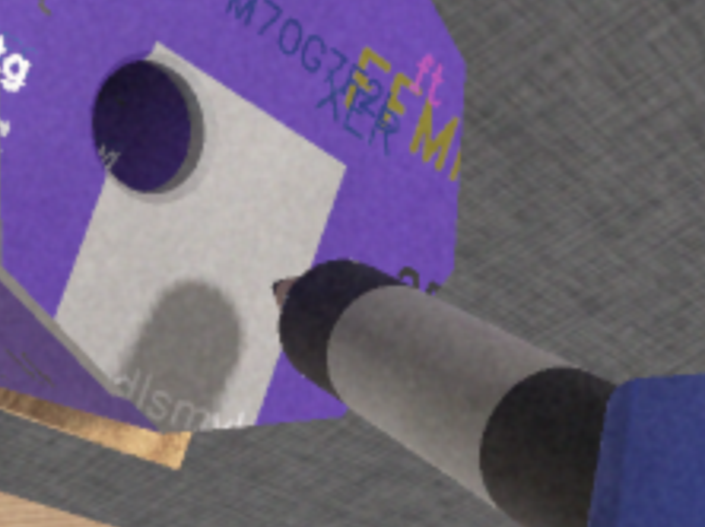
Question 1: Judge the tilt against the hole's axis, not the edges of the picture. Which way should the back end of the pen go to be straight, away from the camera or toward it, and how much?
Away from the camera, 20 degrees.
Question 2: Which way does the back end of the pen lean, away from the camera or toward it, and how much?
Toward the camera, 20 degrees.
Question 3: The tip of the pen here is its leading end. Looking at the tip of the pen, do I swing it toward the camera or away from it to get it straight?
Toward
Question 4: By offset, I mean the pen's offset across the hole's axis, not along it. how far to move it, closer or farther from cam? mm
closer, 6.0 mm
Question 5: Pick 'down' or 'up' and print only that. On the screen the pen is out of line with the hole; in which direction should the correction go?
up
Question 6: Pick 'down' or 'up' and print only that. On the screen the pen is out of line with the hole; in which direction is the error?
down
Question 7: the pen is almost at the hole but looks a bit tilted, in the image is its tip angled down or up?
its tip is angled up.
